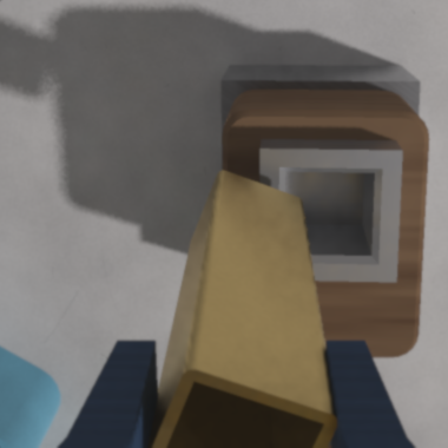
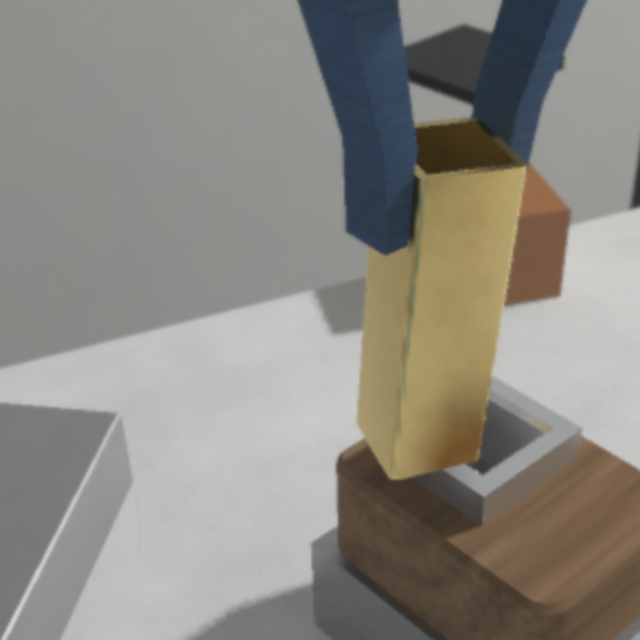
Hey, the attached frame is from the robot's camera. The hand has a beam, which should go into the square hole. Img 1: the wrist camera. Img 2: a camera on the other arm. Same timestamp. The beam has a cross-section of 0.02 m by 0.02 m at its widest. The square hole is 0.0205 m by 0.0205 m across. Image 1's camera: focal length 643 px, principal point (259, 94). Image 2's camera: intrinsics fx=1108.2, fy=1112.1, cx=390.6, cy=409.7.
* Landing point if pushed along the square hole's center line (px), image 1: (247, 212)
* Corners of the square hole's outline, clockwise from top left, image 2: (413, 424), (476, 386), (545, 427), (482, 469)
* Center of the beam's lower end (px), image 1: (246, 223)
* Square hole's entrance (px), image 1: (329, 216)
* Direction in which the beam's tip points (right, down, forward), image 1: [0.00, -0.25, 0.97]
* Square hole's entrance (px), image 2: (479, 426)
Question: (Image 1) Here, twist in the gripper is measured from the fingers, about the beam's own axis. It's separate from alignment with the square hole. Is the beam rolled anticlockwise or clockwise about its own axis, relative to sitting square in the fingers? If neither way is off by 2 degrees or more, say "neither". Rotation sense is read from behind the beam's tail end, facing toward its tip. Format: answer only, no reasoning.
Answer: Clockwise
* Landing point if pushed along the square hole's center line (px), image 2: (415, 463)
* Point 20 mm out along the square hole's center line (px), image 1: (336, 254)
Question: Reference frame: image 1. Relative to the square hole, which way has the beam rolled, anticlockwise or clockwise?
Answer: Clockwise
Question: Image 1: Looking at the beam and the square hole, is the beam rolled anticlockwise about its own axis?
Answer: No
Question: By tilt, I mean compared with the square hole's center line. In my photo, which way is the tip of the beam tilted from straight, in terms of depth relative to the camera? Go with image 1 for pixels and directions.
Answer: Toward the camera
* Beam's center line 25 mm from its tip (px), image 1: (243, 283)
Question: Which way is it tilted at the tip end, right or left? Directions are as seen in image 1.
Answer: left
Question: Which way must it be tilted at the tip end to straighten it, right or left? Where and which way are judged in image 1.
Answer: right
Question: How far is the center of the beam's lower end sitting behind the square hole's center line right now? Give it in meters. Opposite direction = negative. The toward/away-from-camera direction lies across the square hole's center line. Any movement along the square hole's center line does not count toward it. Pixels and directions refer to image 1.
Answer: -0.0012
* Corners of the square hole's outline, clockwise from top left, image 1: (285, 173), (375, 174), (372, 258), (284, 257)
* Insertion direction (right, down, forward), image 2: [-0.01, 0.78, 0.62]
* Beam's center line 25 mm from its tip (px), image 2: (428, 340)
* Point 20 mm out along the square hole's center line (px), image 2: (484, 351)
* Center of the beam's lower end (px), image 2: (416, 439)
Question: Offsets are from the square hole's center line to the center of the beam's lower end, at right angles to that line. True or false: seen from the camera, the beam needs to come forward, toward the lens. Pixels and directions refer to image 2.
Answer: False
